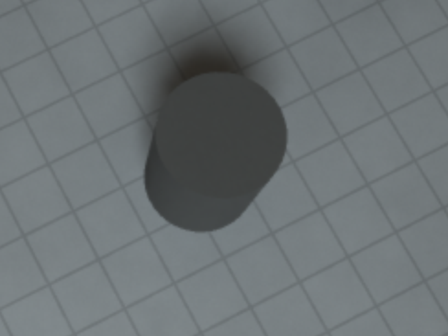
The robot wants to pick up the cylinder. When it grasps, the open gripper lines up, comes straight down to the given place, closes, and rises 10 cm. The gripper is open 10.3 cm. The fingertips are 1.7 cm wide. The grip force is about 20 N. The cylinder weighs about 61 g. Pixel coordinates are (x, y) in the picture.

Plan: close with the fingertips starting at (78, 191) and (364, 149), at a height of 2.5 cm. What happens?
It's held firmly, and lifts cleanly.
